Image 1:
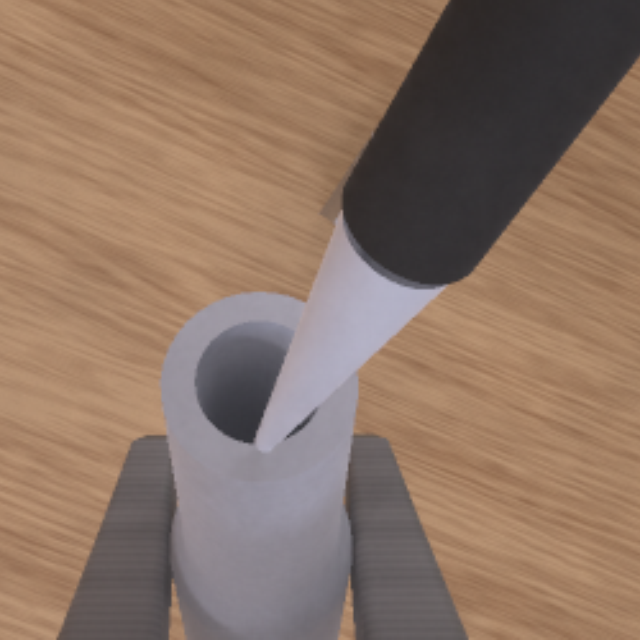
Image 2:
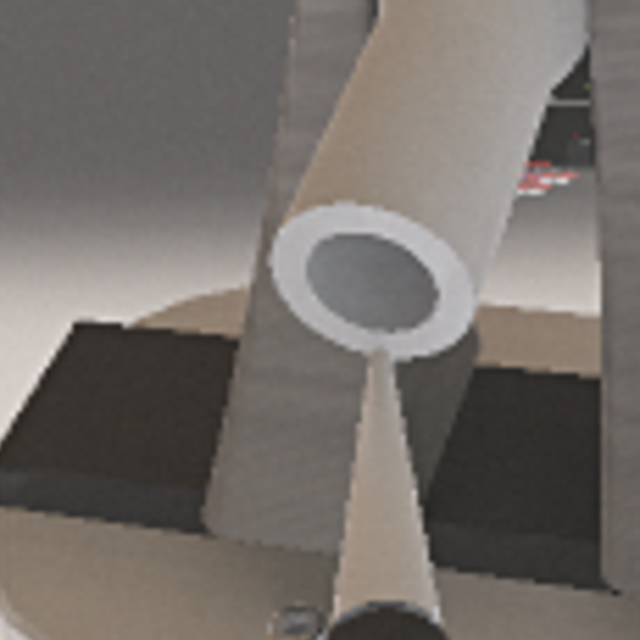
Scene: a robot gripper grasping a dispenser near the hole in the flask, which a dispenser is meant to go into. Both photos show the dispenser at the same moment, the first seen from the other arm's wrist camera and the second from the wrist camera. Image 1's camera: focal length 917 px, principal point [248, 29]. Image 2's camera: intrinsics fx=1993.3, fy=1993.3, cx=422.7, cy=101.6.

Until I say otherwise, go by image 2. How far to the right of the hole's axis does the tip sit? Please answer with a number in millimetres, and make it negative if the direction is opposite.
2
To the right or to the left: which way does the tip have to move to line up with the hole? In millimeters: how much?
2 mm left
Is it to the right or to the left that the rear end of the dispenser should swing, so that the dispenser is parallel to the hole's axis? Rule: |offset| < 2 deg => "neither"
Left
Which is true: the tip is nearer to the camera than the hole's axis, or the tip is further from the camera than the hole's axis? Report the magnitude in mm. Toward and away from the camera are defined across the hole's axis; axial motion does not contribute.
5 mm further
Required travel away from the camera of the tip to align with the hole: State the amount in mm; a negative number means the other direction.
-5
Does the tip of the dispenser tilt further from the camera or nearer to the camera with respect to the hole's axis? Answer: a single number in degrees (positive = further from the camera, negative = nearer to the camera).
9
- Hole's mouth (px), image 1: [259, 379]
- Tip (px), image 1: [264, 442]
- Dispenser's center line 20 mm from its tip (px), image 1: [381, 265]
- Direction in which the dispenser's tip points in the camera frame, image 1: [-0.29, 0.73, 0.62]
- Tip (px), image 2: [380, 355]
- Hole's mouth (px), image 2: [371, 283]
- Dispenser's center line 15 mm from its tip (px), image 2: [383, 530]
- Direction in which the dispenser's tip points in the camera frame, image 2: [-0.03, -0.59, 0.80]
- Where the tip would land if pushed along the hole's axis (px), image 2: [386, 338]
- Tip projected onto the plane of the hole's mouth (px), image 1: [264, 452]
